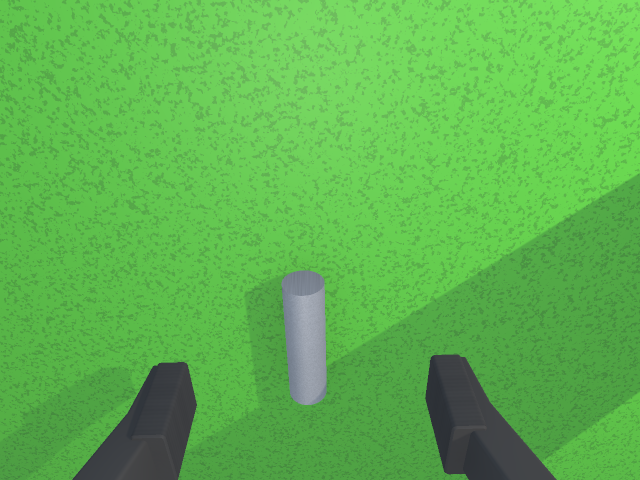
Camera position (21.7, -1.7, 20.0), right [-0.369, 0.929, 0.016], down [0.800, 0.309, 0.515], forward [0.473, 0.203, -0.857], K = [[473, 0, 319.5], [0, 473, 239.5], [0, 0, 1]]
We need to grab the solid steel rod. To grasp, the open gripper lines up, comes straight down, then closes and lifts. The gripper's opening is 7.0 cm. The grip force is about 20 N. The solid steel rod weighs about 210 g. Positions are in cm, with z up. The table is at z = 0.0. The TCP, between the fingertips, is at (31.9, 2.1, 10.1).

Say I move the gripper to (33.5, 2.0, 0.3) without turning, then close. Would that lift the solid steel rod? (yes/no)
no

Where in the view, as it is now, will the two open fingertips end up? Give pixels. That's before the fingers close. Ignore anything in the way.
(225, 250) and (368, 246)
